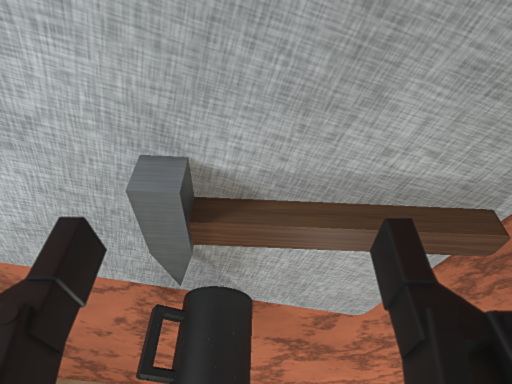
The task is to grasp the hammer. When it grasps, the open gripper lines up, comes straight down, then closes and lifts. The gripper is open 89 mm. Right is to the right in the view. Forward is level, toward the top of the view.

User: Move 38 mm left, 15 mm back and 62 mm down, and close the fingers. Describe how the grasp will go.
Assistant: The fingers miss it, and close on air.

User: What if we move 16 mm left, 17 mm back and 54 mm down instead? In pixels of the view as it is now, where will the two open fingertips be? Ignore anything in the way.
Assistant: (117, 159) and (304, 159)
